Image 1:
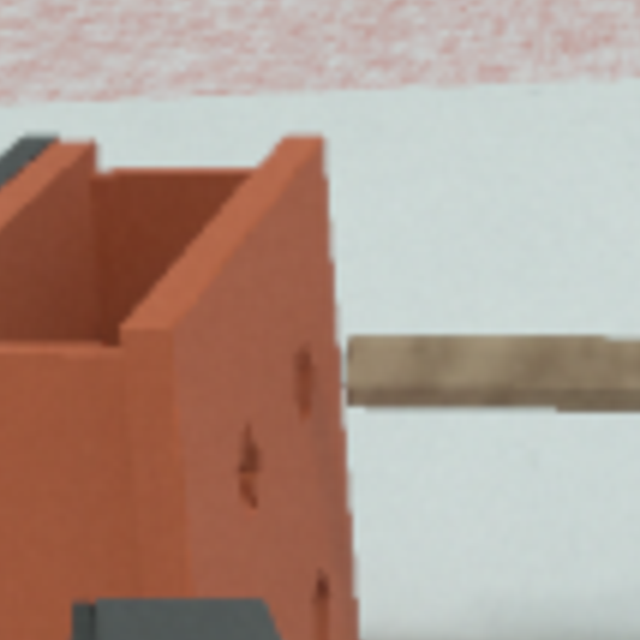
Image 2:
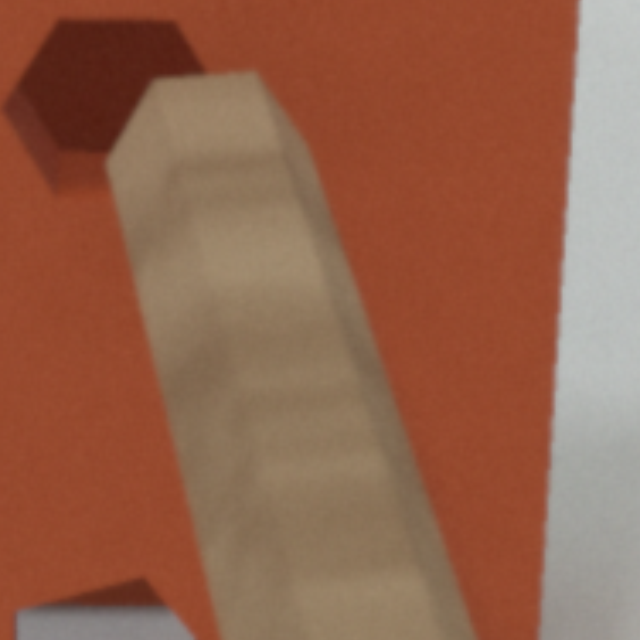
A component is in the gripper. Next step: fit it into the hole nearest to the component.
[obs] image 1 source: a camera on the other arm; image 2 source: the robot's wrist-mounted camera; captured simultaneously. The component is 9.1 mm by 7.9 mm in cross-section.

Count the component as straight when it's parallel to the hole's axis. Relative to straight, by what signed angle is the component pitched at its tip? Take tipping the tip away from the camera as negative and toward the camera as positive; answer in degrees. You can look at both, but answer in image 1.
+8°
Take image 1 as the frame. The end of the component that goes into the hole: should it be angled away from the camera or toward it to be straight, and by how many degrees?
Away from the camera, 8°
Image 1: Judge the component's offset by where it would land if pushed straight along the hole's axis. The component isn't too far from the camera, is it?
Yes, it is.
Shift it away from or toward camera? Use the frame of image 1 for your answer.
Toward
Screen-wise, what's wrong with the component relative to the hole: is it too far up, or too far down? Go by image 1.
It's too far up on the screen.
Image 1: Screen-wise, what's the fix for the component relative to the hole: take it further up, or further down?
Take it further down on the screen.
